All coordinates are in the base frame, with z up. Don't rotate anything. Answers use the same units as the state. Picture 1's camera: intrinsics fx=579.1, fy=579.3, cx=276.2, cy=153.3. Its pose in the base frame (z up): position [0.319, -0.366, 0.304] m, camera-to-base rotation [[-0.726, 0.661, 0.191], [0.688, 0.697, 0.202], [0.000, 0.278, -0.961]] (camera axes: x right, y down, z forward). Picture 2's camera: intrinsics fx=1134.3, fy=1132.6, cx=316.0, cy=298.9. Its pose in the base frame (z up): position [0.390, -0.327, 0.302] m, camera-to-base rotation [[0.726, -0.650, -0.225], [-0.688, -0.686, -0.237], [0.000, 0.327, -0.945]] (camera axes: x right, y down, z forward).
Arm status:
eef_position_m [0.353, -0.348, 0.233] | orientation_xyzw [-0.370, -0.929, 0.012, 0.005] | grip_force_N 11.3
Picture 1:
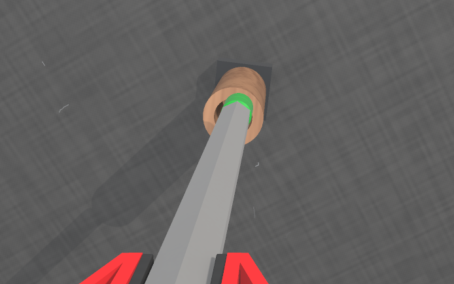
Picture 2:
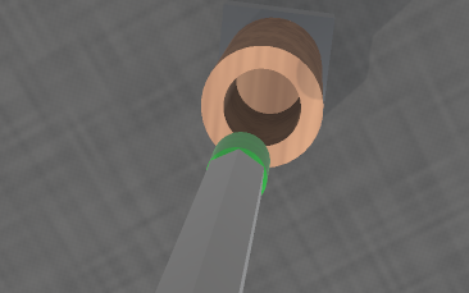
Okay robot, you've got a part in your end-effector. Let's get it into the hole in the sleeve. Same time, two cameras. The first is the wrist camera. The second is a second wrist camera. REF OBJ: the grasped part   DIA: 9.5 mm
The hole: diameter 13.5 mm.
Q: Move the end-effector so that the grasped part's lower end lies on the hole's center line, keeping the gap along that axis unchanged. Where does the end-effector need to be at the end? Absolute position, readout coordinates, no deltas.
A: [0.359, -0.345, 0.233]
